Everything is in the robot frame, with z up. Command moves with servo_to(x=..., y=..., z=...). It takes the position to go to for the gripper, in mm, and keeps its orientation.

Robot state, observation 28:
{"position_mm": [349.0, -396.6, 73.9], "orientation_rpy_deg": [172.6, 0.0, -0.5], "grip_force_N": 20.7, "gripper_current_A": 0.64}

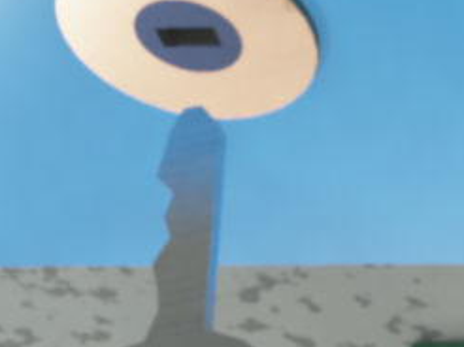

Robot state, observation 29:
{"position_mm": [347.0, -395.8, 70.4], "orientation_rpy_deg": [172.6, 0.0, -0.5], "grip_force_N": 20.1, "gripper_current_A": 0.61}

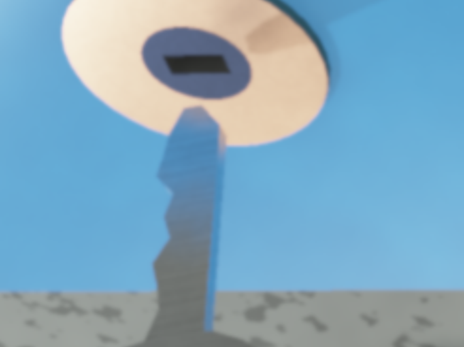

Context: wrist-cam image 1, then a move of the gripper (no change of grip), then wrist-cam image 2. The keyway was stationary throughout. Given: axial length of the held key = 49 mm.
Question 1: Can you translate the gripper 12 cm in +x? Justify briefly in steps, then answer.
Now at [347.0, -395.8, 70.4]
Move by [120.0, 0.0, 0.0]
x: 347.0 + 120.0 = 467.0
y: -395.8 + 0.0 = -395.8
z: 70.4 + 0.0 = 70.4
So: servo_to(x=467.0, y=-395.8, z=70.4)
